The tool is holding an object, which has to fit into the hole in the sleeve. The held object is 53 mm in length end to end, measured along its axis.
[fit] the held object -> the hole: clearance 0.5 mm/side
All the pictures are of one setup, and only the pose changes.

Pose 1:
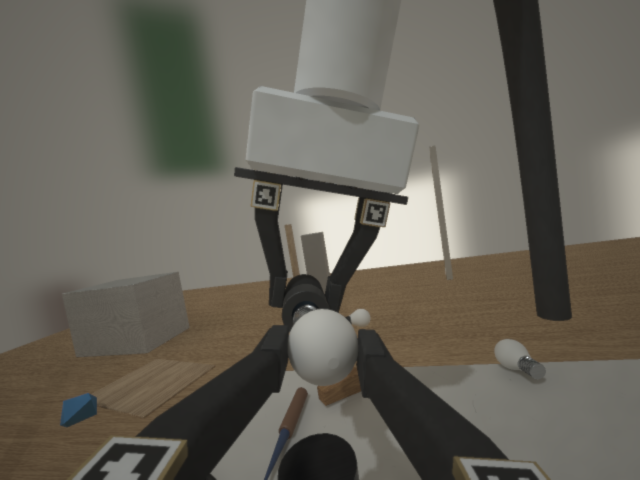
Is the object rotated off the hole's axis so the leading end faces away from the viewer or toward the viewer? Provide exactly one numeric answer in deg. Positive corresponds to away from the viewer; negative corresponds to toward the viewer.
0

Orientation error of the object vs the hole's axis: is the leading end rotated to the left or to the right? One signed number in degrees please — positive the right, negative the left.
-10
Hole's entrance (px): [306, 314]

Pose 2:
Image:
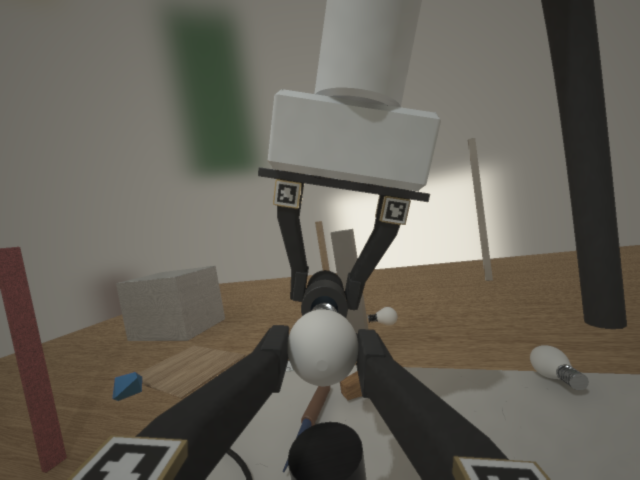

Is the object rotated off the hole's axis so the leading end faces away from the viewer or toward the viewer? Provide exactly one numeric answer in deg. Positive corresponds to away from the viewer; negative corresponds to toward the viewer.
0

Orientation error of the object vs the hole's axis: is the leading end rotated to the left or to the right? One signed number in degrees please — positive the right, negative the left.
0
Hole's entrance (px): [324, 309]

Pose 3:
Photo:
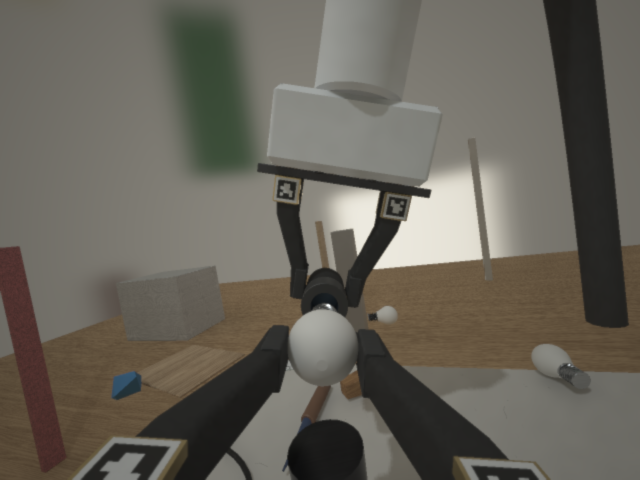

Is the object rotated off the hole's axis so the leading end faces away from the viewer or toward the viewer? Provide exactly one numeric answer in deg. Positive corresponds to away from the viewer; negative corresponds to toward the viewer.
0

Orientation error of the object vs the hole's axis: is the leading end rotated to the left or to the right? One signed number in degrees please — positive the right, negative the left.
0
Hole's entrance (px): [324, 306]

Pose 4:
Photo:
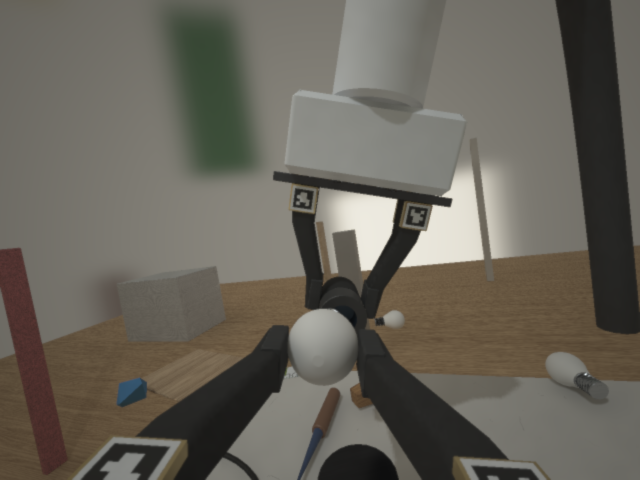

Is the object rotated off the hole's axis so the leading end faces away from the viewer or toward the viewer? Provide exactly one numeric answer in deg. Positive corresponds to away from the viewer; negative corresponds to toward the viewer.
6

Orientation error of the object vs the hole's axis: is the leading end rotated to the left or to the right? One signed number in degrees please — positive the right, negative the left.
5
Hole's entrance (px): [342, 319]

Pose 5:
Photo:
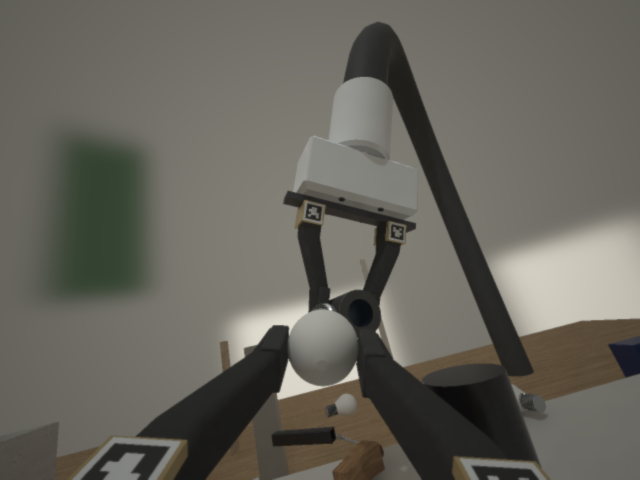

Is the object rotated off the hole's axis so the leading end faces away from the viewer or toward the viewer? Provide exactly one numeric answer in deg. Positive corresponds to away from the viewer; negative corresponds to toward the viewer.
26

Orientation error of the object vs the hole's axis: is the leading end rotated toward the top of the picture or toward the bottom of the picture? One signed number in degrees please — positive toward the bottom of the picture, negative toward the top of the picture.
-21
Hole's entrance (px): [360, 312]

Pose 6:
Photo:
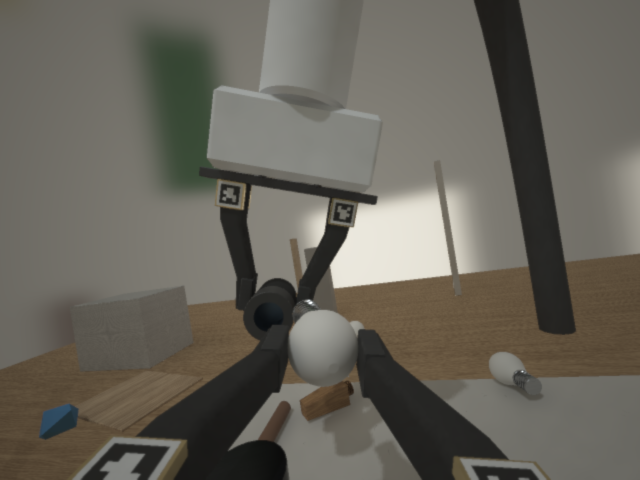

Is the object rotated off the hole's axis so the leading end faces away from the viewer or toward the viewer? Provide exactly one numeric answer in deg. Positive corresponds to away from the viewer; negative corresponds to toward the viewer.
-6

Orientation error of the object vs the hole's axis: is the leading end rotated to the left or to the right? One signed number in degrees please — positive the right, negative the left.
-13
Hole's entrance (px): [268, 317]

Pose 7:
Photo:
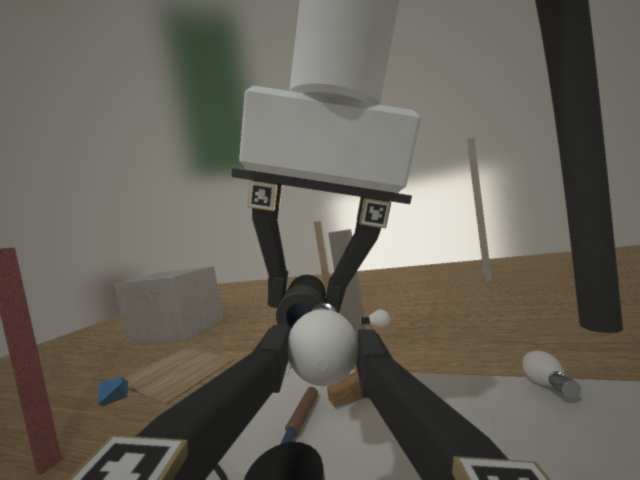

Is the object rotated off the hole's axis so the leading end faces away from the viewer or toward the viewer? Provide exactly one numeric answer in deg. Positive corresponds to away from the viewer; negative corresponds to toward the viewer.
0

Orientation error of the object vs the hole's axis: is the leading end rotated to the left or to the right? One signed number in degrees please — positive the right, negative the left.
0
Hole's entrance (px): [300, 317]
